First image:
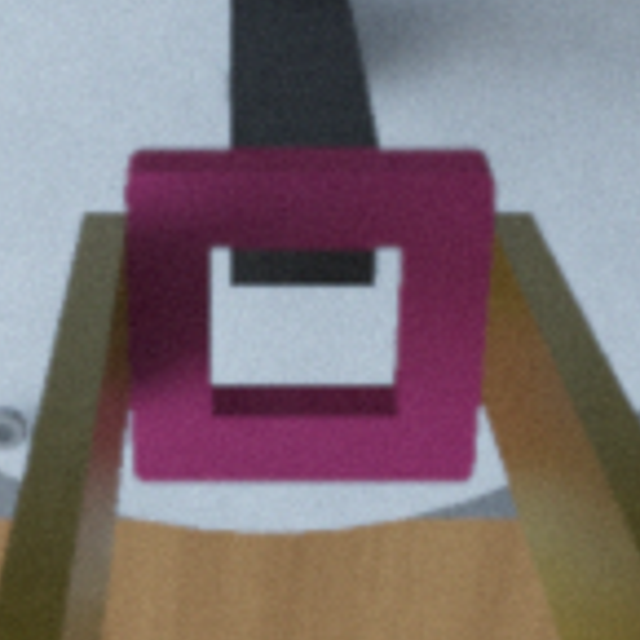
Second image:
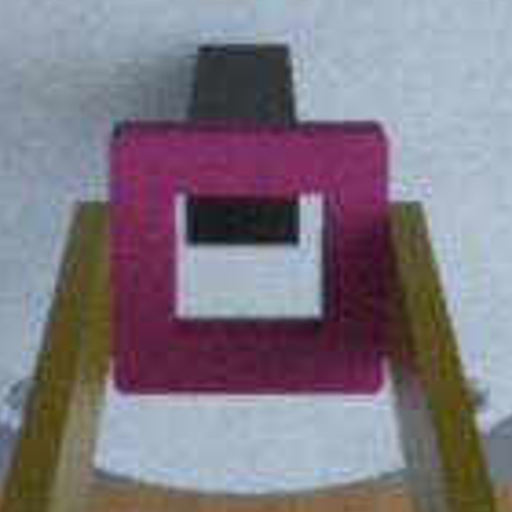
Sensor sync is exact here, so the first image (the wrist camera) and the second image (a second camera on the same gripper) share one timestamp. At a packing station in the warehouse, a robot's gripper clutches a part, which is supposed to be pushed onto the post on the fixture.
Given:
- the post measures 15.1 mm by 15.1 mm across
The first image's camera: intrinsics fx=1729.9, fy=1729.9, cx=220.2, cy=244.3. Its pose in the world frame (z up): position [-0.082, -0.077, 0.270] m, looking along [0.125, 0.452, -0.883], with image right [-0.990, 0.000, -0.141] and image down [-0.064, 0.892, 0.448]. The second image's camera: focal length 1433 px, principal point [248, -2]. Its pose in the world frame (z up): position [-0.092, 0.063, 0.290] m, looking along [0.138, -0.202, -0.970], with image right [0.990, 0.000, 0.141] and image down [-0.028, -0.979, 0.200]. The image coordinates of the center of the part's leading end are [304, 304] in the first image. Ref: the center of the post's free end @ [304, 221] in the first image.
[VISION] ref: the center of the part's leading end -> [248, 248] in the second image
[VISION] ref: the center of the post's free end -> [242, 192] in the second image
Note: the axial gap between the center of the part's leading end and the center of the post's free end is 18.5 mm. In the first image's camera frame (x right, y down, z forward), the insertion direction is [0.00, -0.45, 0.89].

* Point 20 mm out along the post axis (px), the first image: [314, 317]
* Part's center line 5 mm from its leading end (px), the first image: [306, 331]
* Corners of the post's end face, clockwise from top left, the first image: [230, 153], [381, 153], [375, 286], [230, 286]
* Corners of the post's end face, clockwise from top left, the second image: [184, 137], [300, 137], [299, 246], [185, 246]
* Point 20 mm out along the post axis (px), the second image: [241, 249]
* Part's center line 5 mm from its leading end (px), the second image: [248, 265]
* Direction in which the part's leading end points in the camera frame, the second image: [0.00, -0.20, 0.98]
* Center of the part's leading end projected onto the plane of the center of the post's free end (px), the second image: [248, 196]
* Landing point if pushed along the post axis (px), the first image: [296, 217]
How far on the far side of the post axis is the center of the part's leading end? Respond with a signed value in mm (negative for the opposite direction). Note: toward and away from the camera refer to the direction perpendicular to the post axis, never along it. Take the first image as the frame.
-1
